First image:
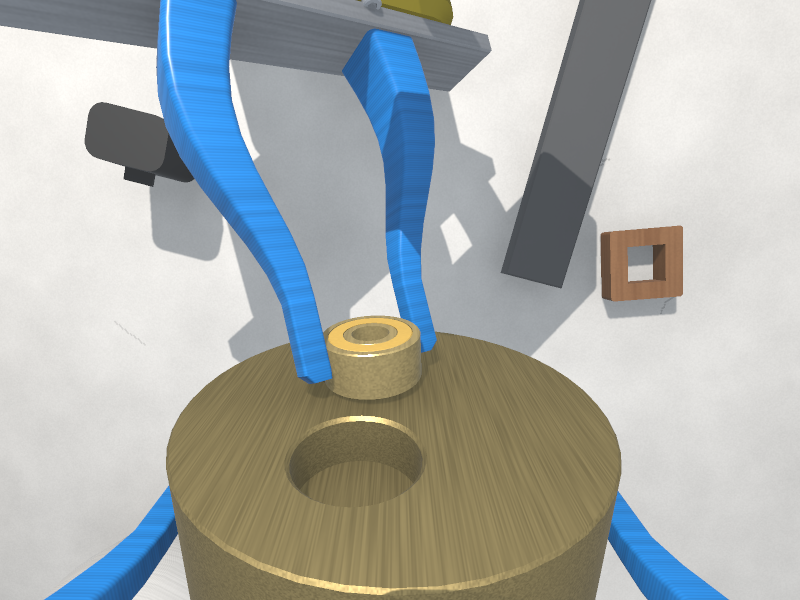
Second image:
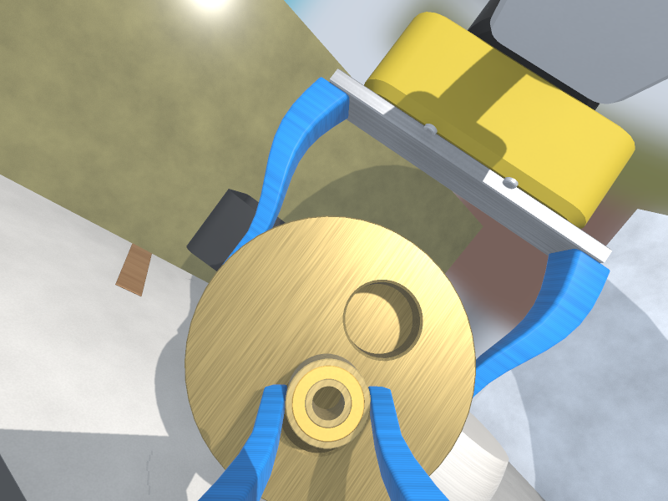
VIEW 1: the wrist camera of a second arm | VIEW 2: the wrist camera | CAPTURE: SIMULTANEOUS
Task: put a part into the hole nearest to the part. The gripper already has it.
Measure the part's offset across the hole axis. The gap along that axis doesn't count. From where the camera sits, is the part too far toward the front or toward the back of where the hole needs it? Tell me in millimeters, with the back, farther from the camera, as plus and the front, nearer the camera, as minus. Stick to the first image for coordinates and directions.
-6.2 mm
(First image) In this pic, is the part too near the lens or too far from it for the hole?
Too near
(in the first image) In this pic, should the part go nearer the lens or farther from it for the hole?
Farther
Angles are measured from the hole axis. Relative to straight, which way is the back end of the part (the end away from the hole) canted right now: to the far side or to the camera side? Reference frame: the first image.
Camera side
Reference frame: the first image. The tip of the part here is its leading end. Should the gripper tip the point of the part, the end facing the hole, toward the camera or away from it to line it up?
Toward the camera
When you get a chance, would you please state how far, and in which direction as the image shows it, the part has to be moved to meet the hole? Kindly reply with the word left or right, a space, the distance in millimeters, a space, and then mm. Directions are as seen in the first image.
left 1.2 mm
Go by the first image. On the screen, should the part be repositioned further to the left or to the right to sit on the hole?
It should be repositioned further to the left.
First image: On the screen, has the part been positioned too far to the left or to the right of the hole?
It has been positioned too far to the right.
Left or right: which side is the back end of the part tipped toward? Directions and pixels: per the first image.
Left
